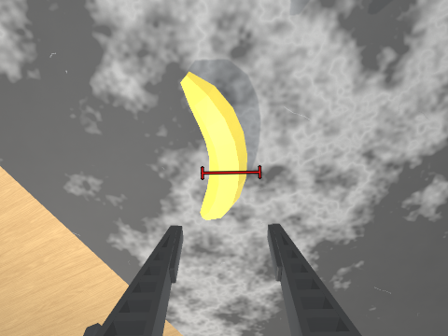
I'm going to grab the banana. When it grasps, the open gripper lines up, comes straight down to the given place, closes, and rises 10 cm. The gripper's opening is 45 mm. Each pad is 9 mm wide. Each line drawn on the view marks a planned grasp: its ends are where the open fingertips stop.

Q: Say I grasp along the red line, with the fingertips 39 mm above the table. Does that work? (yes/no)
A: no
